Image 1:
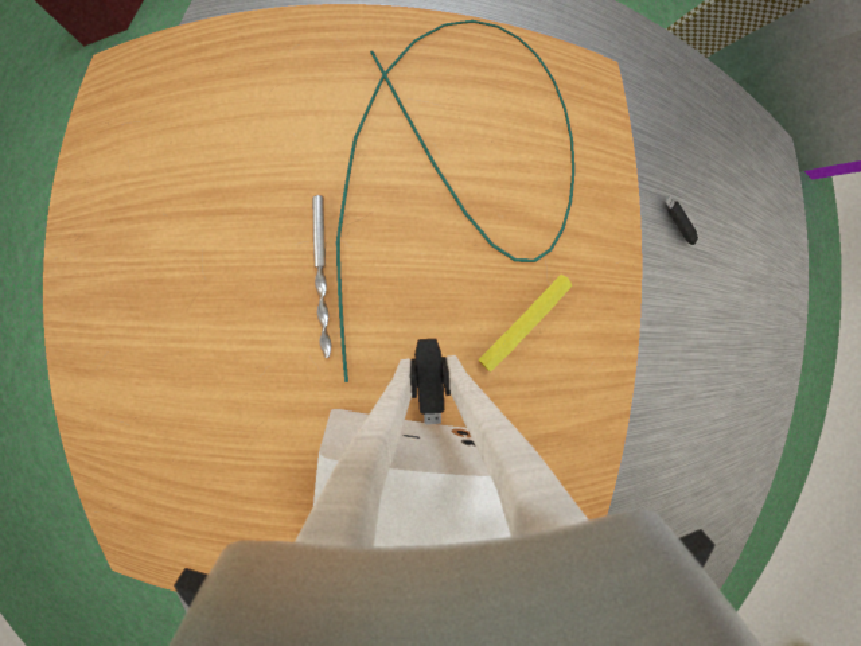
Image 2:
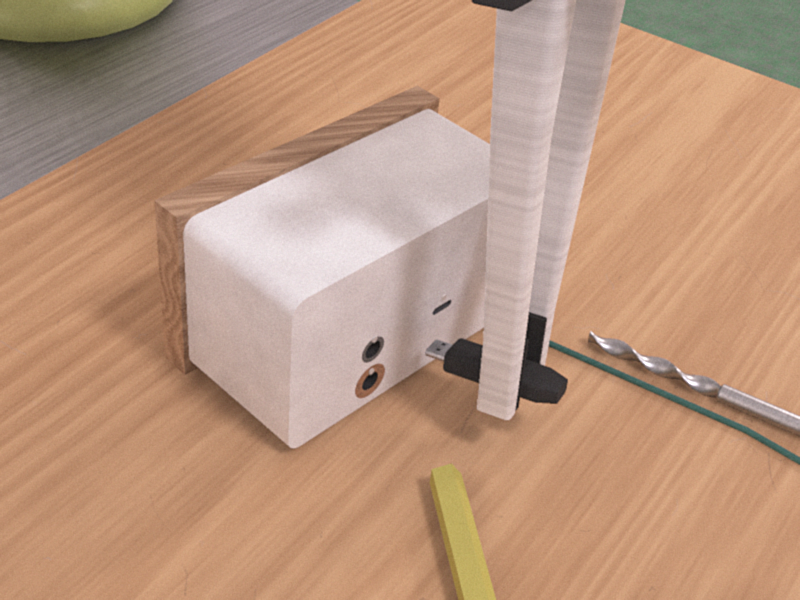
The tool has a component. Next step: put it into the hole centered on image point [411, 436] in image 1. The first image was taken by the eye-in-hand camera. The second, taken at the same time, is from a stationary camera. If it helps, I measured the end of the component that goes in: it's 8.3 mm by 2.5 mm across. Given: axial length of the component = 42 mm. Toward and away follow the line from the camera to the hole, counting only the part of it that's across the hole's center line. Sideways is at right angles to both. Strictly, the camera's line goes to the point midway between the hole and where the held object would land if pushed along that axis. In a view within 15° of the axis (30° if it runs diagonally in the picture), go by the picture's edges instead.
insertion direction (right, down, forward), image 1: [-0.20, 0.98, 0.04]
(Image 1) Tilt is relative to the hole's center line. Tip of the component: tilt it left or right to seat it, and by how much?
Left by 15°
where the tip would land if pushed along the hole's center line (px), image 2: (416,336)
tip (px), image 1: (433,423)
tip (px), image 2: (430,347)
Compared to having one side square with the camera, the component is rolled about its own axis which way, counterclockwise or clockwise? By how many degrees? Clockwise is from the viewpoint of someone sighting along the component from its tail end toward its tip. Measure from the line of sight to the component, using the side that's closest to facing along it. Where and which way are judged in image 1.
Unclear from this view: probably between 23° clockwise and 14° counterclockwise. A closer look or another angle would help.
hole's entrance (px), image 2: (442,307)
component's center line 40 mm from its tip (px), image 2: (554,388)
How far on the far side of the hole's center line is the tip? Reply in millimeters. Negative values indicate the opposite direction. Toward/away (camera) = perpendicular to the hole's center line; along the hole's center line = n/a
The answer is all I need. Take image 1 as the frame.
+8.3
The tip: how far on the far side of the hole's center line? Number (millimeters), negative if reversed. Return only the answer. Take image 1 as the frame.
+8.3
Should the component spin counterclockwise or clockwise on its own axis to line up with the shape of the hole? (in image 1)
counterclockwise
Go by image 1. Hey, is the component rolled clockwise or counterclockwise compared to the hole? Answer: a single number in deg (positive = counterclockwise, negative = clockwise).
-8
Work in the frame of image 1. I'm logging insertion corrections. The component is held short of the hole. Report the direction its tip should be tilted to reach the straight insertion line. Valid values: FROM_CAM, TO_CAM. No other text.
TO_CAM
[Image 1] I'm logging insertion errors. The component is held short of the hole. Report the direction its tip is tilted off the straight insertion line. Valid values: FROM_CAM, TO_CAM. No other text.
FROM_CAM
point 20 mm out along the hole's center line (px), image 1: (419,397)
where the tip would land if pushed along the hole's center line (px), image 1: (430,434)
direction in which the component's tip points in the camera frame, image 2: [-0.88, -0.28, 0.37]
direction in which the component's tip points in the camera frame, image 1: [0.07, 0.98, 0.19]
